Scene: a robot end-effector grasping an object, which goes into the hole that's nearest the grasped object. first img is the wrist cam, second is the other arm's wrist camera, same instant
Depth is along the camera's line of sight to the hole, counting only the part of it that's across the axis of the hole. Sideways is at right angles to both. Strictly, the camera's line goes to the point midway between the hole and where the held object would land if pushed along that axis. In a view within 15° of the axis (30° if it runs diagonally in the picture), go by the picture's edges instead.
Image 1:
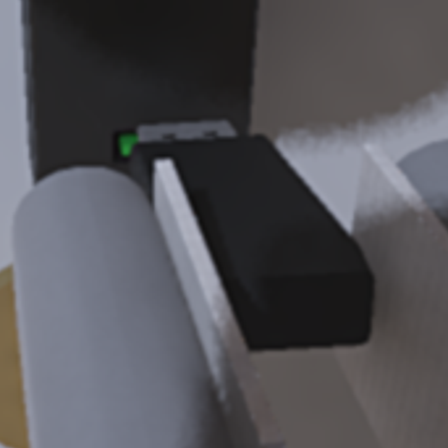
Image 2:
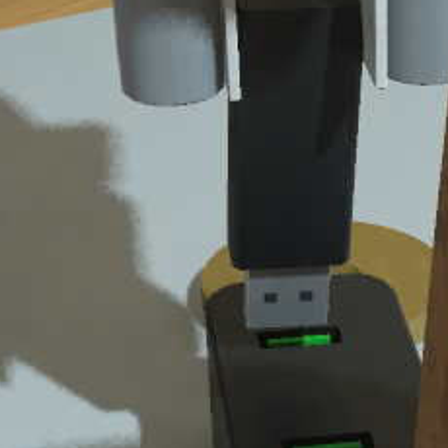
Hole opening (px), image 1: (157, 144)
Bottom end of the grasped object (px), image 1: (182, 139)
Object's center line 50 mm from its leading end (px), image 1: (275, 301)
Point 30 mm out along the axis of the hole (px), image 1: (203, 257)
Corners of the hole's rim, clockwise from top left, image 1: (112, 131), (202, 124), (201, 157), (112, 164)
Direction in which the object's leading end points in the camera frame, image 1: [0.01, -0.36, 0.93]
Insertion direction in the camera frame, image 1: [-0.04, -0.50, 0.86]
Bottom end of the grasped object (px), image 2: (285, 318)
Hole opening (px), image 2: (299, 337)
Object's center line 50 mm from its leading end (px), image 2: (296, 11)
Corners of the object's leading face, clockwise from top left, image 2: (243, 311), (323, 306), (327, 325), (247, 329)
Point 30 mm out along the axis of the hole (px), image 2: (295, 154)
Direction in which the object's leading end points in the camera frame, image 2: [-0.03, 0.70, 0.72]
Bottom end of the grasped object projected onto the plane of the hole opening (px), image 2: (286, 349)
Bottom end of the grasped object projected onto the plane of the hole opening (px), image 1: (174, 122)
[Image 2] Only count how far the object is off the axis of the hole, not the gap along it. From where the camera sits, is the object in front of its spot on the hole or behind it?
in front
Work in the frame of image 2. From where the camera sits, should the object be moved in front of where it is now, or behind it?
behind
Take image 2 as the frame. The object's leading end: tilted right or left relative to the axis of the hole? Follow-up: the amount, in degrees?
Left, 3 deg
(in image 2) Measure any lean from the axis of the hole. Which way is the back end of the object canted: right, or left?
It's canted right.
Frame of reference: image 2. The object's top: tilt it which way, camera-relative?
Away from the camera.
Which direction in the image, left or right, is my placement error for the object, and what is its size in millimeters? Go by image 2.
Left, 2.0 mm
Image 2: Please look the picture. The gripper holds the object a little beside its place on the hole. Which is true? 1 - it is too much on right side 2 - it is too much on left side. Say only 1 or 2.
2
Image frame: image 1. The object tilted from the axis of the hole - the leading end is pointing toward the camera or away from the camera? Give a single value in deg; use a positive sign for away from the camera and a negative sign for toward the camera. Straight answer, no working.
9
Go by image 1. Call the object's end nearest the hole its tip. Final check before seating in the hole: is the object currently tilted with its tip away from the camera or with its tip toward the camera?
It is tilted with its tip 9° away from the camera.
